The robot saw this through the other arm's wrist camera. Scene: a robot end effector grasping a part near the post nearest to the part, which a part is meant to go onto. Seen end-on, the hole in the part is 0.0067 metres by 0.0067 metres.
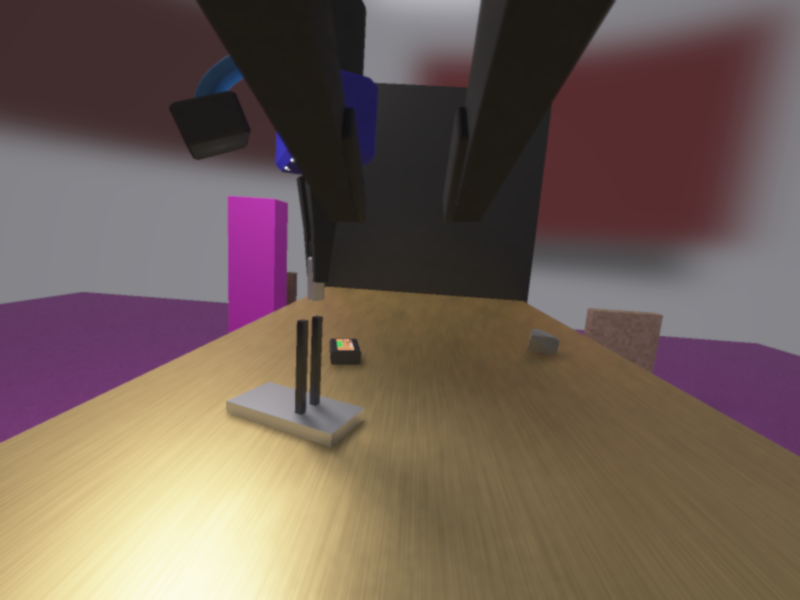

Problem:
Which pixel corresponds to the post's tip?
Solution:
(317, 316)

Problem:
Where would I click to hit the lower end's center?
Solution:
(316, 298)

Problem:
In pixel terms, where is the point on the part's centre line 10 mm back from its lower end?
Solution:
(316, 286)

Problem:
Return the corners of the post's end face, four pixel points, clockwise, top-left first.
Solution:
(311, 316), (316, 315), (323, 316), (318, 317)

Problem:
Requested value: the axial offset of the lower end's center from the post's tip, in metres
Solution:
0.014 m

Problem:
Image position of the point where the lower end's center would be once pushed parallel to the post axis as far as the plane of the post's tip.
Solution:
(315, 316)

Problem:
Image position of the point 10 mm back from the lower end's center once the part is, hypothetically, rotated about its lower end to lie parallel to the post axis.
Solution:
(316, 286)

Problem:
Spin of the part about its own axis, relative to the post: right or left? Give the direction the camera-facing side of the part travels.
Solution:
left

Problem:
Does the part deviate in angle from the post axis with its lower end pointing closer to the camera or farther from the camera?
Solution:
farther

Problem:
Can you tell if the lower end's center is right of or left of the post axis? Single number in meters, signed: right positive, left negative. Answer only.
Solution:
-0.001

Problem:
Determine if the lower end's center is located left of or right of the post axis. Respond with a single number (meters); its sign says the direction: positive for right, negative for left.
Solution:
-0.001

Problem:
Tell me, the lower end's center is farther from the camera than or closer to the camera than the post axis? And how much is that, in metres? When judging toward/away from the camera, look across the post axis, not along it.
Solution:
Can't tell exactly from this view: somewhere between 0.002 m closer and 0.014 m farther. I'd look again from closer, or from another side.

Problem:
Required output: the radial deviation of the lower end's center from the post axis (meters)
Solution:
0.002 m
